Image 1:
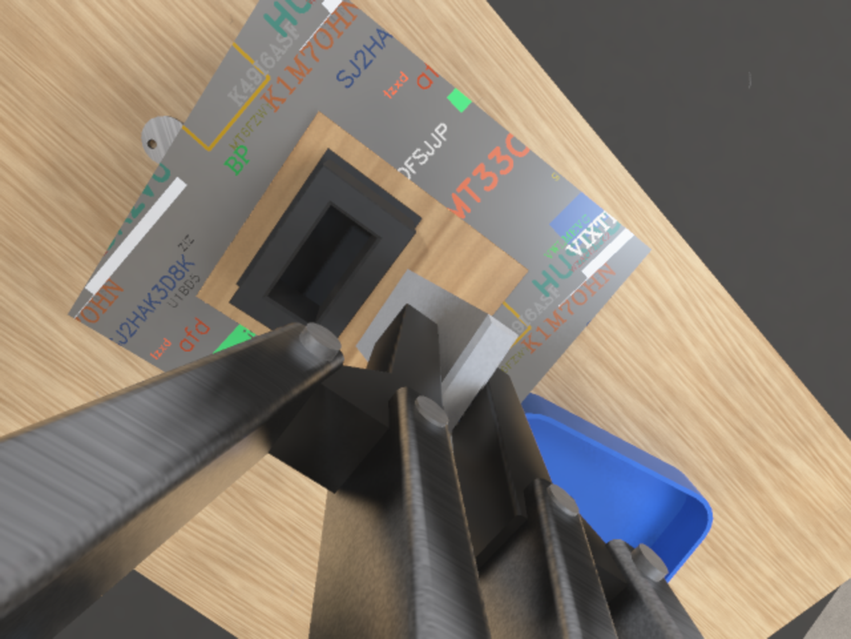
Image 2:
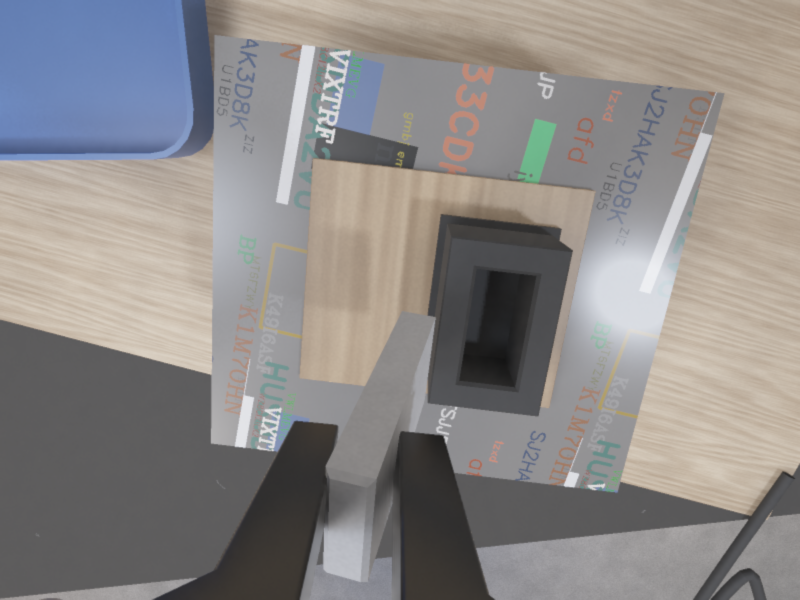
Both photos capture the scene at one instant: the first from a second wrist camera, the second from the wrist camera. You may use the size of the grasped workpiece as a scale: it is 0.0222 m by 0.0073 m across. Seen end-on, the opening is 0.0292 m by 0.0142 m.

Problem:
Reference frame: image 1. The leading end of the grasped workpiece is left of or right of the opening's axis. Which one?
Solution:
Right

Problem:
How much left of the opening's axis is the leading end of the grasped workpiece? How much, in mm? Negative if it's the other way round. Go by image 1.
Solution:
-19

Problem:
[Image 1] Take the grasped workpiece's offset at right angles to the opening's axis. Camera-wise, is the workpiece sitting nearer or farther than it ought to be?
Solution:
farther

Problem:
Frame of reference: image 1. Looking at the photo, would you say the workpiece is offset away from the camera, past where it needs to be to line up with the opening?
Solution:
Yes

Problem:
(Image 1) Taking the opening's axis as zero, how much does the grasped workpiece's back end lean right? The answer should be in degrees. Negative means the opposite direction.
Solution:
14

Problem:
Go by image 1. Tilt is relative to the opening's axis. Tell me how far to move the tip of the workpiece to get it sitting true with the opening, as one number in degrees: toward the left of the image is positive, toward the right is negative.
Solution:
-14°

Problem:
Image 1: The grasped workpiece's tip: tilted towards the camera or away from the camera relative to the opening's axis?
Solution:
Away

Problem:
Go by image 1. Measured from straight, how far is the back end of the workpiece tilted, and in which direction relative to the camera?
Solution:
6°, toward the camera
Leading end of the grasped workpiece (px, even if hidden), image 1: (392, 314)
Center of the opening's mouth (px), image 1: (321, 268)
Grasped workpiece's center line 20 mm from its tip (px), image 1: (418, 336)
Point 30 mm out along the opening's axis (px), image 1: (307, 301)
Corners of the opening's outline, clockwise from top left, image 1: (330, 205), (377, 238), (313, 327), (266, 297)
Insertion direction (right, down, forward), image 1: [-0.07, -0.31, 0.95]
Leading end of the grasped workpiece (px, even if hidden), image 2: (414, 355)
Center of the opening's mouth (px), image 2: (497, 331)
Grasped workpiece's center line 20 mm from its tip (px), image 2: (392, 411)
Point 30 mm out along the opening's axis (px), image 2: (518, 385)
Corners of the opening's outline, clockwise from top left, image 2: (477, 269), (537, 276), (515, 388), (459, 382)
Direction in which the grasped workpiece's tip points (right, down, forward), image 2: [0.23, -0.45, 0.86]
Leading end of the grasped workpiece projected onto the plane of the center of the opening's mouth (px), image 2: (415, 335)
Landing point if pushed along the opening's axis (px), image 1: (391, 299)
